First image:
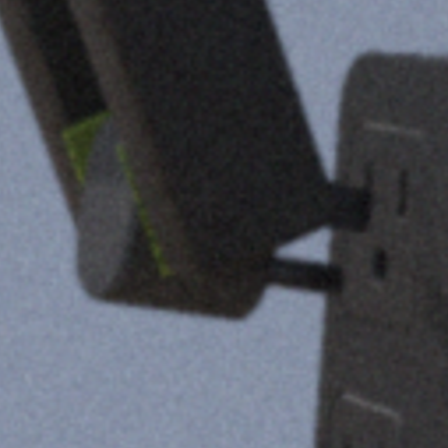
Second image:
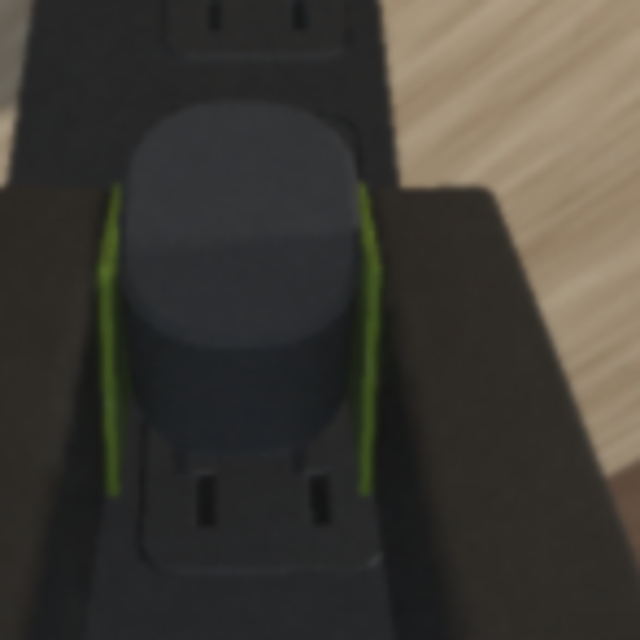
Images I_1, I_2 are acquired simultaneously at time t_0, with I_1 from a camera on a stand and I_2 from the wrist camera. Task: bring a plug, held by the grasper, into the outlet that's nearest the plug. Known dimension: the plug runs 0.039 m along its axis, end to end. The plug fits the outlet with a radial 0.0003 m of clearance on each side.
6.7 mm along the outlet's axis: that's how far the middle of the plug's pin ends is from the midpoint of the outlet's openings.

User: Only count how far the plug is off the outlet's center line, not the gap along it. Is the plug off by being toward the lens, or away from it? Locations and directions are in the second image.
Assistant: Away from the lens, 2 mm.
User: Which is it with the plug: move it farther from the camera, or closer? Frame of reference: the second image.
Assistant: Move it closer to the camera, 2 mm.
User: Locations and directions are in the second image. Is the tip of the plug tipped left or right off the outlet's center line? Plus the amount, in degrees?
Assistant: 0.0°
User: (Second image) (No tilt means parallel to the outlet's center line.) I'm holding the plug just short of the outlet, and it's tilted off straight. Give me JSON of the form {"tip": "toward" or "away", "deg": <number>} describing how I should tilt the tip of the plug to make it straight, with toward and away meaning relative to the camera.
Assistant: {"tip": "toward", "deg": 6.6}
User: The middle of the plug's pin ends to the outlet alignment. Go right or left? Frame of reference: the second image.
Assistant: Right
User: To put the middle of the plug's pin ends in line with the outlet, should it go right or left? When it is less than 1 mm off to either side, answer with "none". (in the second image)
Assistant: Right
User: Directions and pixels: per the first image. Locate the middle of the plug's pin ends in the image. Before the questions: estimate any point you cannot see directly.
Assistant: (346, 241)
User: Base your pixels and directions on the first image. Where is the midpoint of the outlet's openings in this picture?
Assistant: (381, 225)
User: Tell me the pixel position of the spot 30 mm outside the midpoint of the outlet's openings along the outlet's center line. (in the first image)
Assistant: (195, 220)
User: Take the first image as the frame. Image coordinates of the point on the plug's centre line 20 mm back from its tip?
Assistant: (223, 222)
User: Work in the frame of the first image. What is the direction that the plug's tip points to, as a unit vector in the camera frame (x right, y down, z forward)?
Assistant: [0.92, 0.10, 0.37]
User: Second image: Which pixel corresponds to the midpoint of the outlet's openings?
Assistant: (262, 460)
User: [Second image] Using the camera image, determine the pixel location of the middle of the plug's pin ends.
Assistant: (239, 410)
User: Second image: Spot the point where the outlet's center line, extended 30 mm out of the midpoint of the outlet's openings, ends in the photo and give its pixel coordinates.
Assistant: (265, 296)
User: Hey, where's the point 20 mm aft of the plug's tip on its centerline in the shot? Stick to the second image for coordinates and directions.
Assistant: (239, 318)
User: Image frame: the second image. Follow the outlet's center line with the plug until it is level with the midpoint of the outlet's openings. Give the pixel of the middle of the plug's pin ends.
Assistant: (239, 443)
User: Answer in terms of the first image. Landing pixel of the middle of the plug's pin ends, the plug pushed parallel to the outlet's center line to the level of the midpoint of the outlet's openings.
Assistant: (387, 242)
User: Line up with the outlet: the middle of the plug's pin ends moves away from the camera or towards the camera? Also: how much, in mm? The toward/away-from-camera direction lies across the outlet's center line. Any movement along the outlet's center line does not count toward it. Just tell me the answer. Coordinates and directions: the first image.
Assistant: 2 mm away
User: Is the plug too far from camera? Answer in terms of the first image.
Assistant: No
